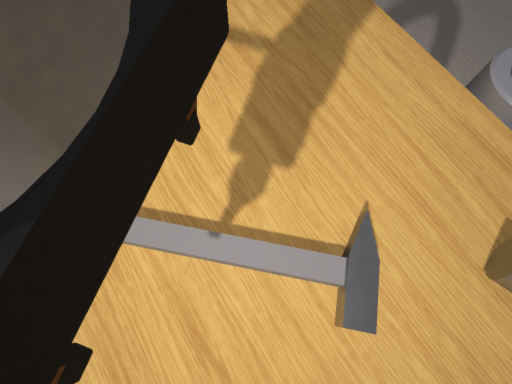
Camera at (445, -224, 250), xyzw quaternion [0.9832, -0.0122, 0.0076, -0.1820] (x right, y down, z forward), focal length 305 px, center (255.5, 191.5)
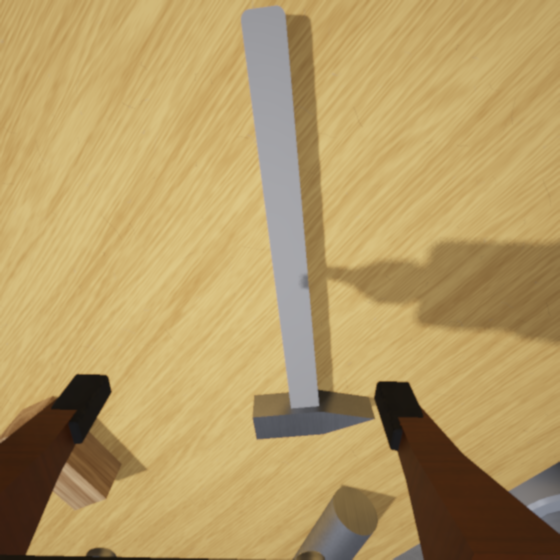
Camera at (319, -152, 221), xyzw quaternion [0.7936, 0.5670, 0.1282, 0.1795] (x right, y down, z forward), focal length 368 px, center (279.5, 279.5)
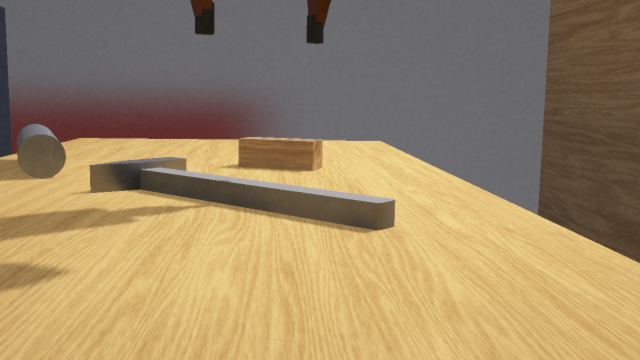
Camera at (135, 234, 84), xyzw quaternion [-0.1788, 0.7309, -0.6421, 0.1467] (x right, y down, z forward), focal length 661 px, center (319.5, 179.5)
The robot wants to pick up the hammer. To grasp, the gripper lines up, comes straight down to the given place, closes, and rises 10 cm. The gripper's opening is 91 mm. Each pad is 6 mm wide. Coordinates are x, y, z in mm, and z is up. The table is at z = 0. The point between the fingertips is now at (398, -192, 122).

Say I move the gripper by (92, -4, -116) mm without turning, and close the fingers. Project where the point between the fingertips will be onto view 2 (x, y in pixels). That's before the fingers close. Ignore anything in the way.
(298, 371)

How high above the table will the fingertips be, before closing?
6 mm

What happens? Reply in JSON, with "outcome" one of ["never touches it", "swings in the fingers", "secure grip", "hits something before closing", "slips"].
{"outcome": "secure grip"}

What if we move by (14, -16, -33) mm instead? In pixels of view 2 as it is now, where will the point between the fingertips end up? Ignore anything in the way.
(227, 367)

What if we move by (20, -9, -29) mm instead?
(247, 378)

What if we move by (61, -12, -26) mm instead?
(271, 448)

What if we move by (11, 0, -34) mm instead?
(259, 352)
